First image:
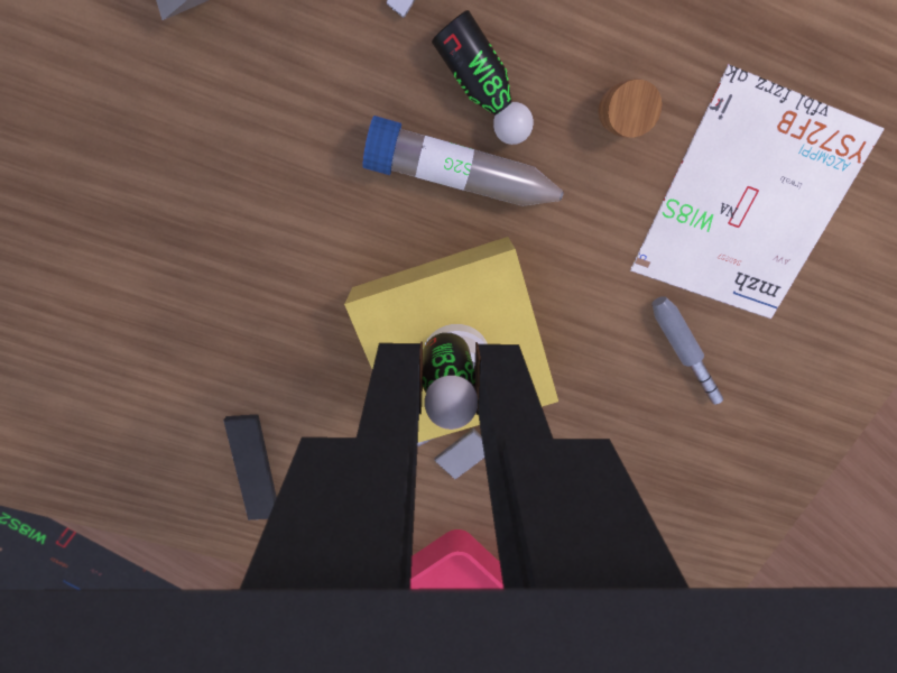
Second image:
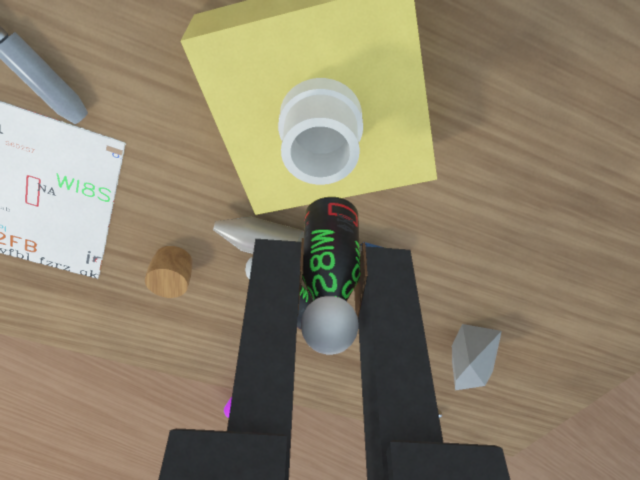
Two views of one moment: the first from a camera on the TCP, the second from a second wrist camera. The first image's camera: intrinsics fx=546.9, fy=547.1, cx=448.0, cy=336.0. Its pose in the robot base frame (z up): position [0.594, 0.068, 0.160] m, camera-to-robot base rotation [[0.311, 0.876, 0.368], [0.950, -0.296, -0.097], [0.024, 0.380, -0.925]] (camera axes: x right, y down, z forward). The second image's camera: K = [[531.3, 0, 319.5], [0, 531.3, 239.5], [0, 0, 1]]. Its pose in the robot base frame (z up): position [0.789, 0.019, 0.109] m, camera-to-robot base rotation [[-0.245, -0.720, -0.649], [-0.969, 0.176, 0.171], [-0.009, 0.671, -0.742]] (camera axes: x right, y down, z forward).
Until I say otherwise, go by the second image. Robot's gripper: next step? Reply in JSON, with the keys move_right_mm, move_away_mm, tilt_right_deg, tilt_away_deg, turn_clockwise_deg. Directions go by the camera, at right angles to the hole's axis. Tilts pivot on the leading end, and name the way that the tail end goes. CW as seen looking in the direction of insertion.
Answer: {"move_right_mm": -3.9, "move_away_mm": -17.0, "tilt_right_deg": 1, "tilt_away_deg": -5, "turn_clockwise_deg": 0}
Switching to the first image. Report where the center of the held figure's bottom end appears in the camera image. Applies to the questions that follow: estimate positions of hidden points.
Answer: (446, 354)
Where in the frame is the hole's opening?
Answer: (458, 379)
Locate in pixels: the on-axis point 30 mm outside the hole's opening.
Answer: (461, 416)
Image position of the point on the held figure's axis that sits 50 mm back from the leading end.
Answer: (451, 410)
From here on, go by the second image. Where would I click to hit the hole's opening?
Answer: (320, 152)
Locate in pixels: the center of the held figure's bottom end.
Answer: (331, 215)
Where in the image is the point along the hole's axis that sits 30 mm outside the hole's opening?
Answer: (319, 208)
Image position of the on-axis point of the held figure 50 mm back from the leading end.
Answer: (329, 342)
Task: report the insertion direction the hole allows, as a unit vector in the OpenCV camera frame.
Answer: [0.01, -0.67, 0.74]
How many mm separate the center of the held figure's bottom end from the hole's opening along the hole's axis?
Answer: 12.4 mm
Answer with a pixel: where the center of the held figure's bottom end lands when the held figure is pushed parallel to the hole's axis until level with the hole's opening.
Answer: (331, 193)
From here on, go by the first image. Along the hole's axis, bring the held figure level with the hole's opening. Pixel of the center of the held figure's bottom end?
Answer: (445, 342)
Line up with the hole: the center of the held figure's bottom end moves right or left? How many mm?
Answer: right, 4.0 mm
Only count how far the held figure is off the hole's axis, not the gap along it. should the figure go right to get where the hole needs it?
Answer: yes
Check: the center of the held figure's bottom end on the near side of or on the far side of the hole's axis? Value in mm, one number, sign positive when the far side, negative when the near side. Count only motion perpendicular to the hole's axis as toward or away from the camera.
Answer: -17.0
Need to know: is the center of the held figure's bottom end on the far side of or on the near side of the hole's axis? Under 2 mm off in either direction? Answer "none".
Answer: near side
